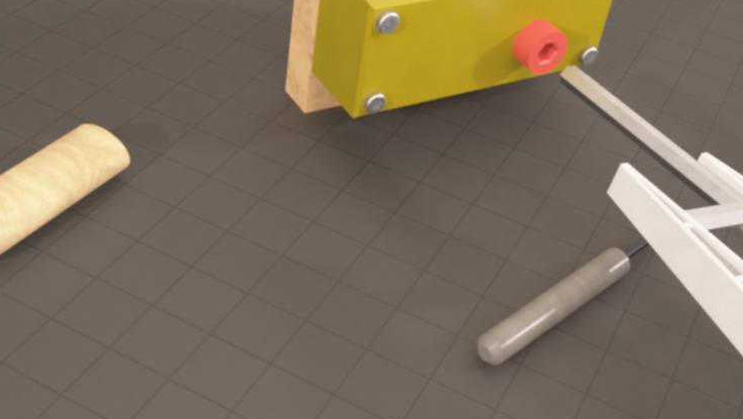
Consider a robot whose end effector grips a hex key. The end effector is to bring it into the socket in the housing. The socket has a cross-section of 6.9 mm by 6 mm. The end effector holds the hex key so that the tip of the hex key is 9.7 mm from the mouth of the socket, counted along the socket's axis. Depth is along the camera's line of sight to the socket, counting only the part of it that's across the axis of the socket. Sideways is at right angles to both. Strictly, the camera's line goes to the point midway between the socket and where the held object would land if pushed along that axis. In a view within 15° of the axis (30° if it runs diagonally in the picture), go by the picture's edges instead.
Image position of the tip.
[567, 73]

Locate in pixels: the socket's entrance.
[548, 53]

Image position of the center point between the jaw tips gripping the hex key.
[658, 172]

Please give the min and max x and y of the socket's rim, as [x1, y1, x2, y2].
[539, 44, 556, 62]

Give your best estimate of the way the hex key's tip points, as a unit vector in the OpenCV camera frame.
[-0.49, -0.57, 0.66]

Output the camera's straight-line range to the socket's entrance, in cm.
33.8 cm

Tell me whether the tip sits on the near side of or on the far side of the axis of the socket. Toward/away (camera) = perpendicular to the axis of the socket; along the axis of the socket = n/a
far side

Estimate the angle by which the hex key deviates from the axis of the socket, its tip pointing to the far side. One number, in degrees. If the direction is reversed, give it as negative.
1
